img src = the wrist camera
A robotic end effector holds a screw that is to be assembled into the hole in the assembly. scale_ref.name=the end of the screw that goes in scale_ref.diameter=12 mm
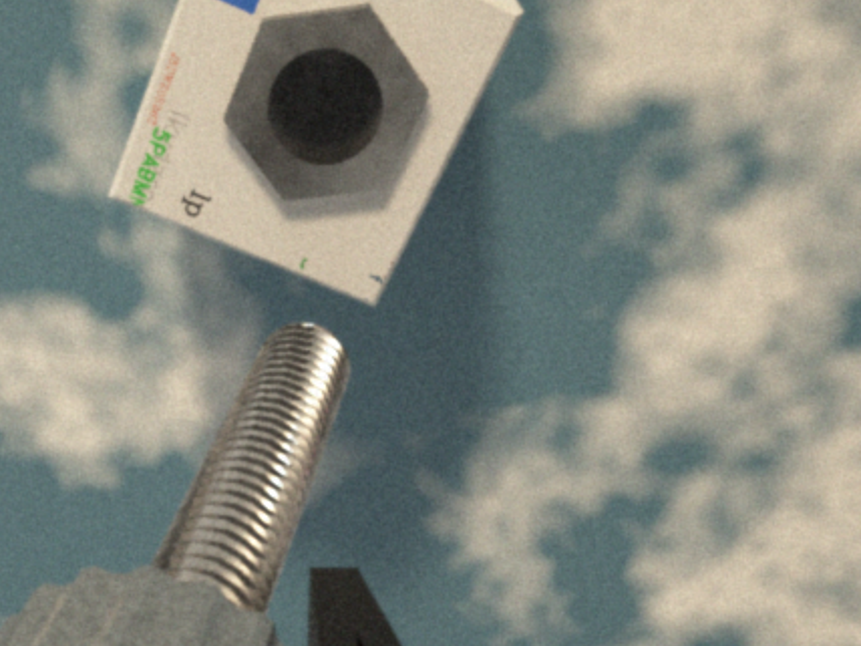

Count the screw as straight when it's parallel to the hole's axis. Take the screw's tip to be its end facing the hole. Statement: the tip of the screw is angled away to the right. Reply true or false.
true
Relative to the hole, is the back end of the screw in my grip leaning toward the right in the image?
No
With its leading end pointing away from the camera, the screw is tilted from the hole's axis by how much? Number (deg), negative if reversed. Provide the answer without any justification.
0
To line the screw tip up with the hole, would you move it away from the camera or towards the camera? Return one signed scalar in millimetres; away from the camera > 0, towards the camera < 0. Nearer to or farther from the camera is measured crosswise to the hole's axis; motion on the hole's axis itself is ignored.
-31
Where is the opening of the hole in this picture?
(325, 108)
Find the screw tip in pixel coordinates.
(304, 363)
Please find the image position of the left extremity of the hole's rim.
(267, 106)
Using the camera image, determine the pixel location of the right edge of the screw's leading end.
(349, 368)
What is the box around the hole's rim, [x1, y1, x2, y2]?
[267, 48, 383, 165]
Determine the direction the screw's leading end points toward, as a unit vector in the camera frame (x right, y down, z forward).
[0.23, -0.51, 0.83]
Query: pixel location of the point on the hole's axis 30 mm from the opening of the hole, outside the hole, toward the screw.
(322, 188)
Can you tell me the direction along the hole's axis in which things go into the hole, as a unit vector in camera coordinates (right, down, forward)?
[0.07, -0.52, 0.85]
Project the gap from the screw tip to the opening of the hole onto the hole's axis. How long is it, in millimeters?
Hard to tell from nearly end-on: probably 0 to 17 mm. A look from the side would help.
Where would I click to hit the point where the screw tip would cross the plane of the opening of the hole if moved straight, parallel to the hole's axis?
(305, 351)
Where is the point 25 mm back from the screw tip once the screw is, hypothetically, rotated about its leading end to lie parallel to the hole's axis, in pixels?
(299, 461)
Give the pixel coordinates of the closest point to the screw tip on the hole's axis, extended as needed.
(324, 116)
